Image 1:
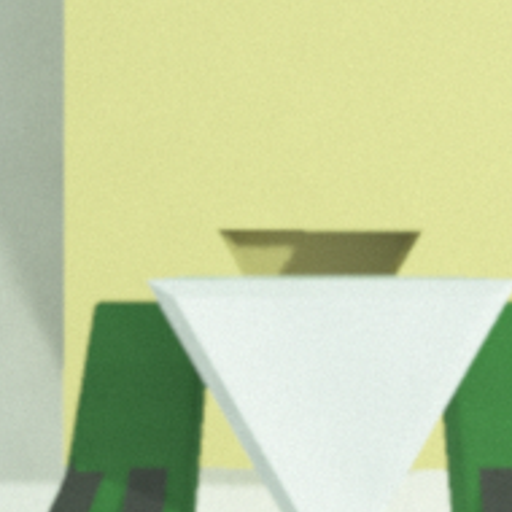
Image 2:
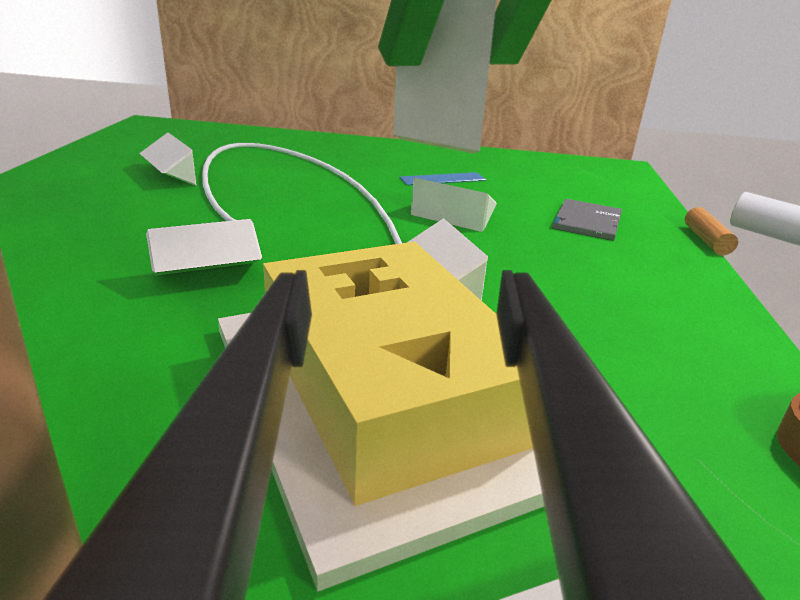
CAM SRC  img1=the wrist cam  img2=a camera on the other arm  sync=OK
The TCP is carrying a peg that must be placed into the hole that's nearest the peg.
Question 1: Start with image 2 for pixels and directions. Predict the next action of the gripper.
Tilt the peg's back end 3° closer to the camera, pivoting on its tip. Shift the peg 0.8 mm left and 1.4 mm farther from the camera. Then guide it straight in.
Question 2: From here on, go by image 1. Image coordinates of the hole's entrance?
(319,289)
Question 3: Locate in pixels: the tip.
(318,354)
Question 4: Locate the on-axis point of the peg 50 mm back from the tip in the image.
(331,385)
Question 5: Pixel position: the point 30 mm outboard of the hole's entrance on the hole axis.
(318,306)
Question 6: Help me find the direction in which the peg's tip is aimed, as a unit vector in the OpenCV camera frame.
[-0.02, 0.01, 1.00]
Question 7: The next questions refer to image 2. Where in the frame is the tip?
(448,142)
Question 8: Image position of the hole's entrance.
(426,351)
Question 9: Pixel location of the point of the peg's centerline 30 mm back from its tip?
(459,21)
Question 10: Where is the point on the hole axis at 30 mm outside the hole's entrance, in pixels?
(433,270)
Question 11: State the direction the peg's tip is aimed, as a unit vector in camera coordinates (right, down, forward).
[-0.05, 0.89, 0.44]
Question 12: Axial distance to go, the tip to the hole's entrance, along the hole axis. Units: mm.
69.6 mm
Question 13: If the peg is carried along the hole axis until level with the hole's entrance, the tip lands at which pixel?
(428,353)
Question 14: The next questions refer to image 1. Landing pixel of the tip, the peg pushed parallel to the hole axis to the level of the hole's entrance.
(319,301)
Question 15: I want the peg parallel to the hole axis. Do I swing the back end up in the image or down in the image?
Down
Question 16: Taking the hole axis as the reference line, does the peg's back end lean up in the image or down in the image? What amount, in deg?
Up, 3°
